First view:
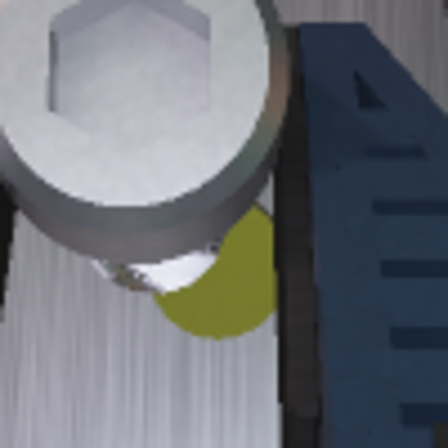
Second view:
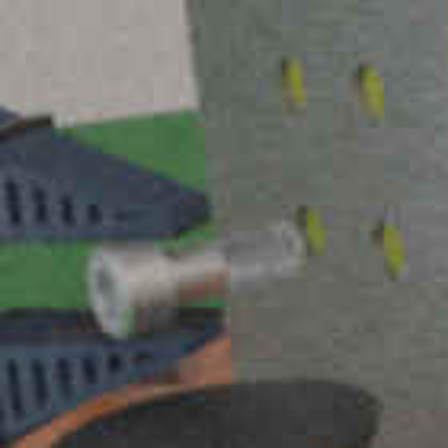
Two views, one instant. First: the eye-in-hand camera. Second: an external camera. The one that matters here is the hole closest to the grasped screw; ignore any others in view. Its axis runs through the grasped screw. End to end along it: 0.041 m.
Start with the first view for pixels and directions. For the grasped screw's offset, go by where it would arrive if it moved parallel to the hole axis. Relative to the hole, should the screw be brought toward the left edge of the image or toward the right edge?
It should be brought toward the right edge.

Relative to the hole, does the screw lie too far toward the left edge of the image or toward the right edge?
It lies too far toward the left edge.

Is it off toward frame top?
No
